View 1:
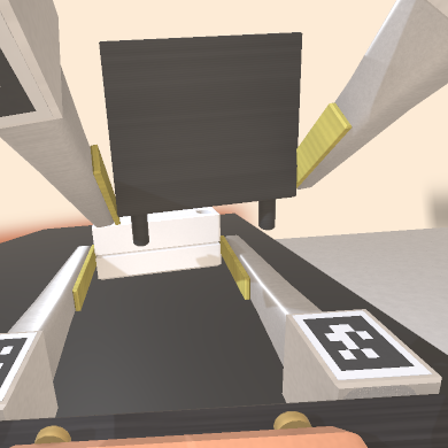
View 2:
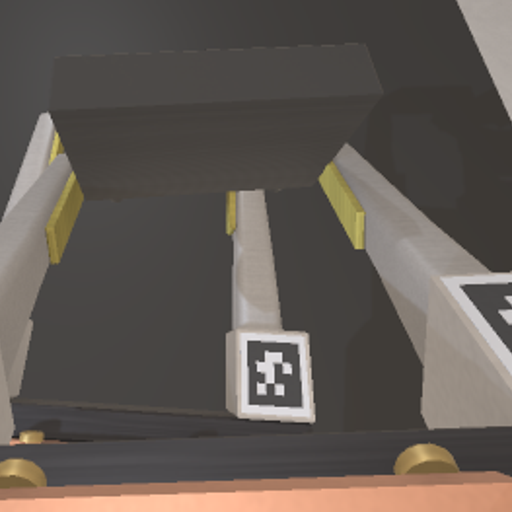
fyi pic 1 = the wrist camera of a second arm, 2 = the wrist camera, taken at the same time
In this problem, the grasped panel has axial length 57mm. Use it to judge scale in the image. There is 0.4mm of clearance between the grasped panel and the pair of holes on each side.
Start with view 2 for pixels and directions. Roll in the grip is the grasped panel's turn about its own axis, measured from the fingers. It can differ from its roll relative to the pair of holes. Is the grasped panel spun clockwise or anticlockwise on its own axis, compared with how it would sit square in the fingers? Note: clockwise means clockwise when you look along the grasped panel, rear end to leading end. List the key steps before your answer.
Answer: Across its leading end, its midline runs from (107, 194) to (281, 183)
Square in the fingers, that would run from (107, 190) to (282, 186)
So it's rolled about 2° anticlockwise
Answer: anticlockwise
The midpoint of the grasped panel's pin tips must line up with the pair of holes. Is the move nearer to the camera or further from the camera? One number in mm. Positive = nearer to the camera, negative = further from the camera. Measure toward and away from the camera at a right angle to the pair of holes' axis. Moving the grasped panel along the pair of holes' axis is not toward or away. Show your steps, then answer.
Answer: View 2: leading end at (195, 188), pair of holes at (146, 98)
View 1: leading end at (205, 235), pair of holes at (155, 216)
Let g be the gap along the axis, d the offset away from view 2's camera, and s the offset to the right in view 2
s ≈ 14.7 mm
In view 2 it looks -24.5 mm out along the axis: 0.48 g + 0.87 d - 0.09 s = -24.5
In view 1 it looks -7.4 mm out along the axis: 0.94 g + 0.33 d + 0.01 s = -7.4
Solving: g = 1.6 mm, d = -27.5 mm
Answer: -27.5
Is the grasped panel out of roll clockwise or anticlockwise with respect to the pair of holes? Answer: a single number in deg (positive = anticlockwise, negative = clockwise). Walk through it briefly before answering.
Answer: Across its leading end, its midline runs from (107, 194) to (281, 183)
Matched to the pair of holes, that would run from (107, 191) to (282, 186)
So it's rolled about 2° anticlockwise
Answer: 2
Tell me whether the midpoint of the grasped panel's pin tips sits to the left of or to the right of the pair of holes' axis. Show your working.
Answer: Leading end at (195, 188), pair of holes at (146, 98)
Gap along the axis ≈ 1.7 mm
Pushed straight in, it lands at (195, 190)
Its miss has a component of 51.9 px to the right
Scale that way ≈ 3.52 px/mm
Offset = 51.9 / 3.52 = 14.7 mm
Answer: right
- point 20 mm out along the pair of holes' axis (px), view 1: (151, 168)
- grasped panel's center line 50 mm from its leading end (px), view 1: (199, 70)
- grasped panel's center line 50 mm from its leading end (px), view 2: (212, 95)
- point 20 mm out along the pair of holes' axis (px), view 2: (144, 61)
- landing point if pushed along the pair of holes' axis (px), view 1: (205, 240)
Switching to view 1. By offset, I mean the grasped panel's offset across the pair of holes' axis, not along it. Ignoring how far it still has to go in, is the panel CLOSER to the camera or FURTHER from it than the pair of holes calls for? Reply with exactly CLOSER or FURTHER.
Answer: CLOSER
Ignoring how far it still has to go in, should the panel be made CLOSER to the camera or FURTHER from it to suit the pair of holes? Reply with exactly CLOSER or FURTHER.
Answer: FURTHER
